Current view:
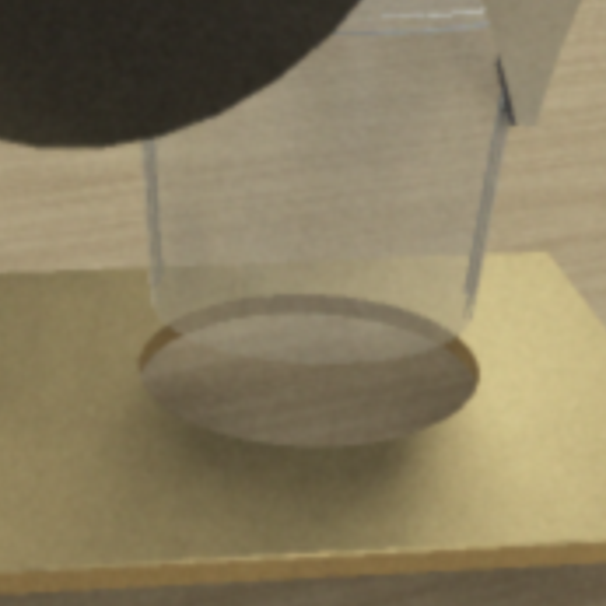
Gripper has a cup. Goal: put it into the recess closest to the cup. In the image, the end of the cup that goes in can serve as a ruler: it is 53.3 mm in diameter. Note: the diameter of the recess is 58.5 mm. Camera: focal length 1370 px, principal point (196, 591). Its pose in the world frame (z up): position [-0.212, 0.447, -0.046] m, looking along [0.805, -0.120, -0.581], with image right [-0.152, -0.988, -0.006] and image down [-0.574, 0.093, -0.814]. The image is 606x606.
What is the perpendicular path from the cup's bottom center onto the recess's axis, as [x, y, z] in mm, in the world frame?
[1.3, -0.2, 0.0]

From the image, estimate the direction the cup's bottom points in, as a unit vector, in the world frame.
[-0.04, 0.02, -1.00]

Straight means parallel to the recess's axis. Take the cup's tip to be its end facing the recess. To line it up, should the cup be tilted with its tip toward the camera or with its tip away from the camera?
Tilt it 3° with its tip away from the camera.

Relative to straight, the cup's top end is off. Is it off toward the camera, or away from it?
away

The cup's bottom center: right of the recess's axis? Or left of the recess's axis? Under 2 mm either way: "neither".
neither

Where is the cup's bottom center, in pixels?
(311, 299)

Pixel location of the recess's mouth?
(307, 362)

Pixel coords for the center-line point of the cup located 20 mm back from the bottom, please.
(318, 178)

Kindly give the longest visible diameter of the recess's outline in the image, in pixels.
340

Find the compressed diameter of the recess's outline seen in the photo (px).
152

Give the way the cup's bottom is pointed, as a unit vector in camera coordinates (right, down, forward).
[-0.01, 0.84, 0.55]

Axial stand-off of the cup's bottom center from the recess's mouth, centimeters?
1.23 cm

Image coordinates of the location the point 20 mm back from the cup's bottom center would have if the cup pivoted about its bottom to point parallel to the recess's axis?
(316, 179)
